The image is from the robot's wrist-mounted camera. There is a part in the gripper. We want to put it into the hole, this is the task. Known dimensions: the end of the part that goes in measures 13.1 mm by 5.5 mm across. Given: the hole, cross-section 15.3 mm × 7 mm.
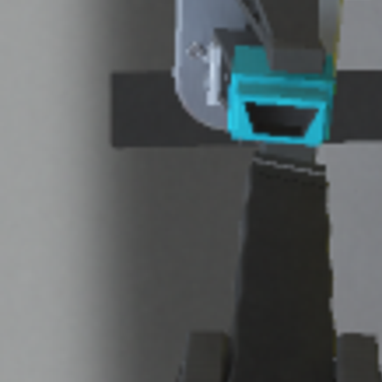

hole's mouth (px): [280, 120]
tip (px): [286, 170]
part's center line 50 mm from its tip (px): [282, 334]
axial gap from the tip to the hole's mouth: 24.4 mm
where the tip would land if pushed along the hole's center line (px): [288, 115]
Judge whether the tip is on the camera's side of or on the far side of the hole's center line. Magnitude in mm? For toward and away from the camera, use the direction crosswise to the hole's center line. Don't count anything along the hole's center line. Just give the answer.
camera's side, 1.2 mm
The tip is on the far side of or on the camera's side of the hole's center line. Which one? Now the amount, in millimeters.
camera's side, 1.2 mm
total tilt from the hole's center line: 0°
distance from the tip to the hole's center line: 1.9 mm
